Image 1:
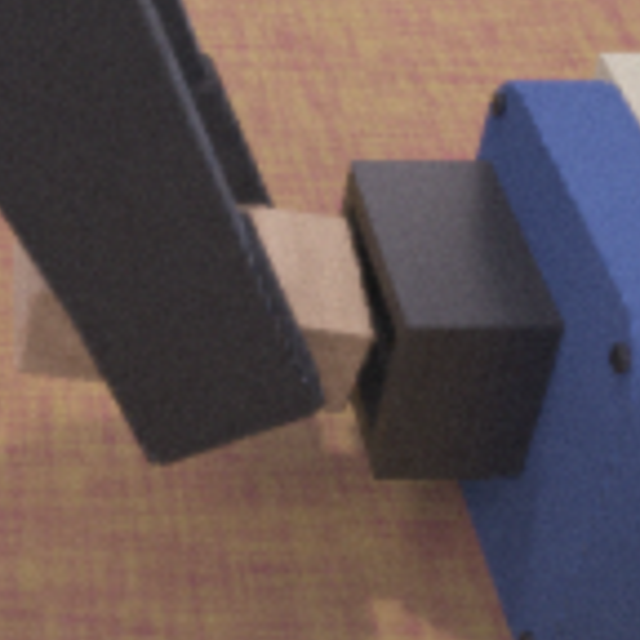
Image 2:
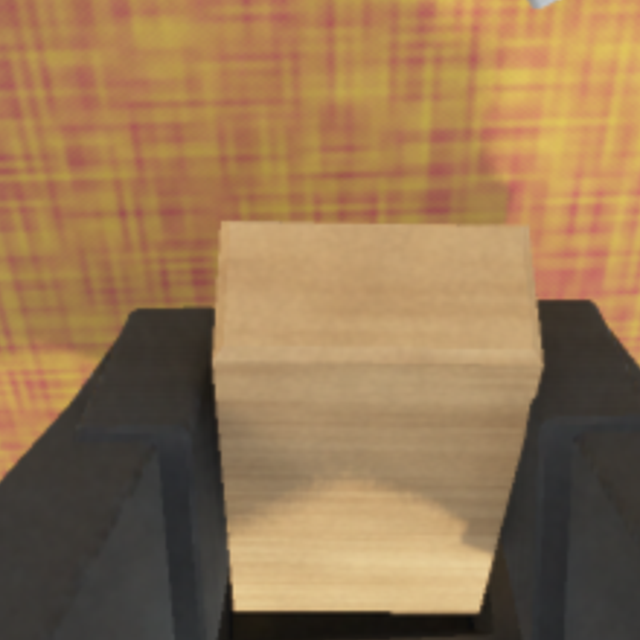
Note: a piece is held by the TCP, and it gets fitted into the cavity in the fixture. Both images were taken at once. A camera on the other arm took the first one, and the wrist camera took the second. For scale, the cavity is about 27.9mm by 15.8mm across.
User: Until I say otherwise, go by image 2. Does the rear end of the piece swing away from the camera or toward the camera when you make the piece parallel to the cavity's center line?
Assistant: Away

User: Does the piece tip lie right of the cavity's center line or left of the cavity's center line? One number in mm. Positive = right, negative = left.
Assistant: 1.0

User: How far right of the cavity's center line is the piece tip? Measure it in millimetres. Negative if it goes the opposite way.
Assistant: 1.0

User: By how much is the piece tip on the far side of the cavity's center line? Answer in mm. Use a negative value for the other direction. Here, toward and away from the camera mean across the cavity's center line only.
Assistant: 0.5

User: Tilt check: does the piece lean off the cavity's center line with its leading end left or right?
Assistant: Left

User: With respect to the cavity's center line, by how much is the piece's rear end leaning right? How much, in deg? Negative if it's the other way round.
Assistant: 3

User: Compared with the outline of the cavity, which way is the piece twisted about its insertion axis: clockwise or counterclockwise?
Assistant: It's twisted clockwise.
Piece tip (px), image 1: (348, 315)
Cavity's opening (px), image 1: (361, 316)
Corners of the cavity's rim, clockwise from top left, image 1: (351, 218), (391, 334), (372, 419), (336, 301)
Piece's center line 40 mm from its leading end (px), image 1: (84, 279)
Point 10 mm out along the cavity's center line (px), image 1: (295, 317)
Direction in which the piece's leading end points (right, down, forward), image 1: [0.98, 0.13, 0.13]
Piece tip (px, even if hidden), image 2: (356, 554)
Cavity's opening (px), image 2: (348, 567)
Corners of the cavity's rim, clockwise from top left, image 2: (228, 517), (462, 507), (475, 620), (226, 631)
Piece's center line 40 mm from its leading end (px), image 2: (372, 349)
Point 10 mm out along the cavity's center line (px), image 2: (346, 515)
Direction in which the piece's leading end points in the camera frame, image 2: [-0.03, 0.55, 0.83]
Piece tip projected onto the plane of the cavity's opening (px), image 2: (356, 563)
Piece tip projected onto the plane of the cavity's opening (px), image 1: (360, 315)

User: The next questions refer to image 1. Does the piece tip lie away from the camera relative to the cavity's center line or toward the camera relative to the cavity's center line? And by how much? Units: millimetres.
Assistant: Away, 1.1 mm

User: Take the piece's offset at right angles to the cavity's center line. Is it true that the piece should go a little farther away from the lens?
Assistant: No
